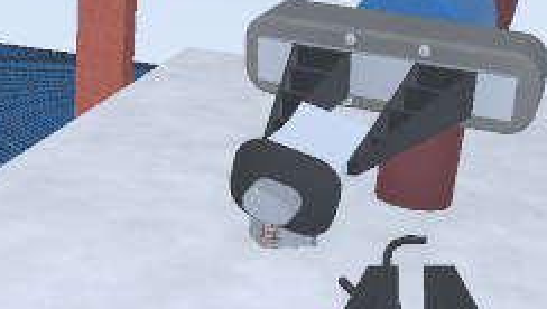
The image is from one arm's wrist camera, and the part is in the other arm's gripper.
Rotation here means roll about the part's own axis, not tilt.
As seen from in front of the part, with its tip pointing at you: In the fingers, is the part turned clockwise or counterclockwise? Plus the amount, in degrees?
clockwise, 11 degrees
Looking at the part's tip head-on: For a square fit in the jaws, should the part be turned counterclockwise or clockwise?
counterclockwise
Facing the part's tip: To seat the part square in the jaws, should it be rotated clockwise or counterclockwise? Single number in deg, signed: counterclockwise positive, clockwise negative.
+11
